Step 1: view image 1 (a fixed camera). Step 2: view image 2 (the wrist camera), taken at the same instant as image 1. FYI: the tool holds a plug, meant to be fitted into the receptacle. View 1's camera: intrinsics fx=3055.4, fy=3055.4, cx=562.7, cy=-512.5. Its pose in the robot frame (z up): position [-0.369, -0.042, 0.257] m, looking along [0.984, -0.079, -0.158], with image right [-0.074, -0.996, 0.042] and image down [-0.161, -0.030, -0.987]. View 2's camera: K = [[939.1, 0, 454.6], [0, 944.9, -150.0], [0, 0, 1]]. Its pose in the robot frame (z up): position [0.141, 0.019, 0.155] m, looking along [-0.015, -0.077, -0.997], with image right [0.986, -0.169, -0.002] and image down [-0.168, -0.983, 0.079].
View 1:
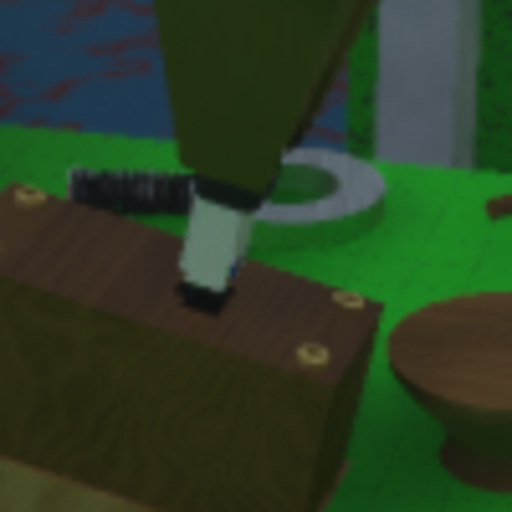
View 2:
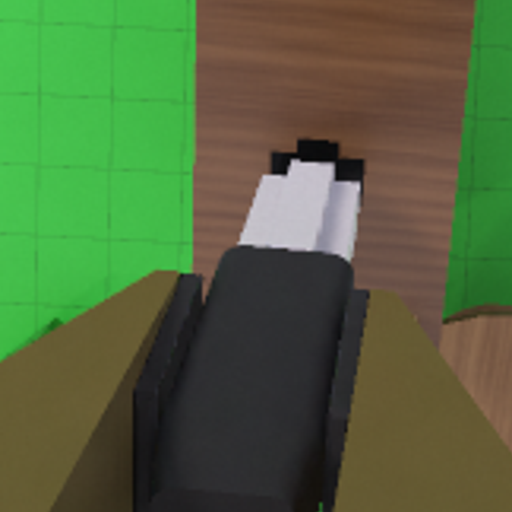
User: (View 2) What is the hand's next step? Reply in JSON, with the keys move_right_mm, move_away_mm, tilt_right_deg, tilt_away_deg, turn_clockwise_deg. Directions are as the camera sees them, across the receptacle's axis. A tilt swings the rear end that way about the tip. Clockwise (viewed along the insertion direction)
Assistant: {"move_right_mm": 0.0, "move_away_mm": 0.0, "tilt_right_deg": 0, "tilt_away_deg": 0, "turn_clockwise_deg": 0}
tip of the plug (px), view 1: [214, 273]
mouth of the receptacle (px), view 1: [208, 296]
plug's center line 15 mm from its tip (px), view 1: [233, 191]
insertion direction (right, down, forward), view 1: [-0.24, 0.95, 0.19]
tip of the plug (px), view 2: [310, 200]
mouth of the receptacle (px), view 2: [316, 179]
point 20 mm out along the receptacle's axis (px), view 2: [285, 296]
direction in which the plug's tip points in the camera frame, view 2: [0.02, -0.28, 0.96]
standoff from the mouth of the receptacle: 4.3 mm
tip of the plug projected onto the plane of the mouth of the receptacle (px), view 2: [316, 179]
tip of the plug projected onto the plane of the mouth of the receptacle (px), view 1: [208, 296]
